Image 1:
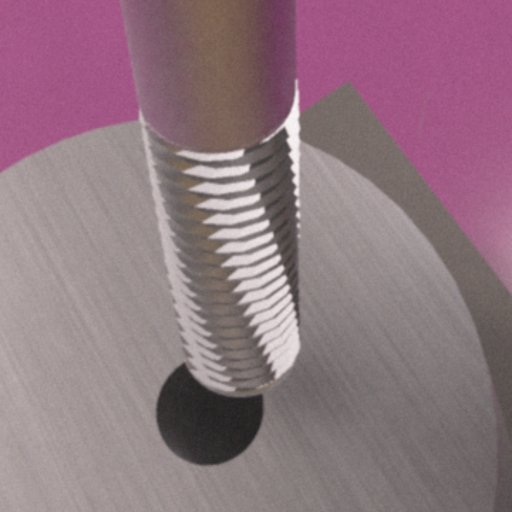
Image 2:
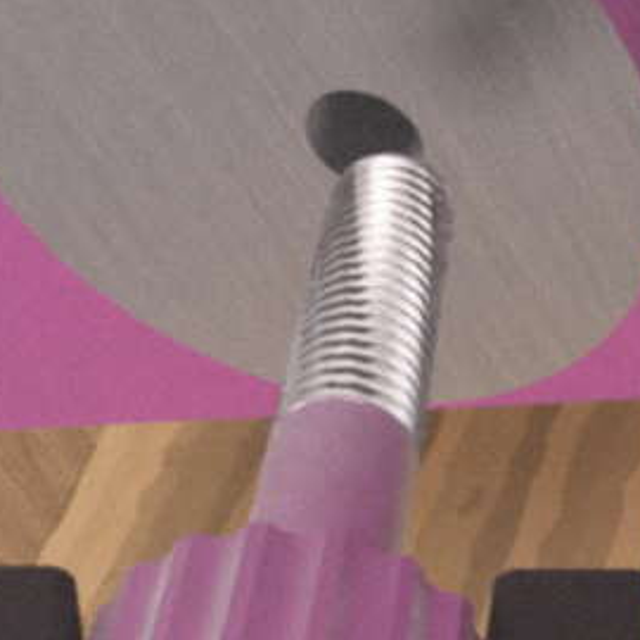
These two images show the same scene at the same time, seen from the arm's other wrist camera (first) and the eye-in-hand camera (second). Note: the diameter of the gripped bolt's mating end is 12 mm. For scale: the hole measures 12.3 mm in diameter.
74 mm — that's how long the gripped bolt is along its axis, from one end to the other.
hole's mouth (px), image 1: x=209, y=408
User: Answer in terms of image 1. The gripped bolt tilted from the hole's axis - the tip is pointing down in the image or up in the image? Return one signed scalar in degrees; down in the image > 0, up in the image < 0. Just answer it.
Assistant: 15
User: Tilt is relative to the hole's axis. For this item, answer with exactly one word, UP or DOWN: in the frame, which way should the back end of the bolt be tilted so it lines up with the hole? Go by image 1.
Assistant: DOWN
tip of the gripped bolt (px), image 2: x=392, y=208
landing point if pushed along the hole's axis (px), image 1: x=267, y=371
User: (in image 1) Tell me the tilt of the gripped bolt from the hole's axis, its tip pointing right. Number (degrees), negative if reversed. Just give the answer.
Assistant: -12
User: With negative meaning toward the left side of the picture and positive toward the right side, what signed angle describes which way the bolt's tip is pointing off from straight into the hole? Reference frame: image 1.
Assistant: -12°
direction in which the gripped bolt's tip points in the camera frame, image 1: [0.11, 0.58, 0.81]
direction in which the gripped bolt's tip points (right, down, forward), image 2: [0.16, -0.67, 0.73]
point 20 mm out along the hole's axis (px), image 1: x=147, y=366
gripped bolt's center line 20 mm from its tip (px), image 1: x=229, y=228
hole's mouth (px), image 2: x=364, y=140
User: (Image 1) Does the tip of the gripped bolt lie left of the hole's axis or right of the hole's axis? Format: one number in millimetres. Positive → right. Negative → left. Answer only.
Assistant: 6.7
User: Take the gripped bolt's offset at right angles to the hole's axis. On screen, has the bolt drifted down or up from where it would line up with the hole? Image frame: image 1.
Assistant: Up
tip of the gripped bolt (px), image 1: x=240, y=346
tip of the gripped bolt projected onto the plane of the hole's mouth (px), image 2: x=430, y=127
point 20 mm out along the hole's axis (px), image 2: x=290, y=288
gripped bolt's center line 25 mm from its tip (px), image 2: x=360, y=366
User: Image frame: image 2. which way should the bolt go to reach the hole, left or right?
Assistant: left
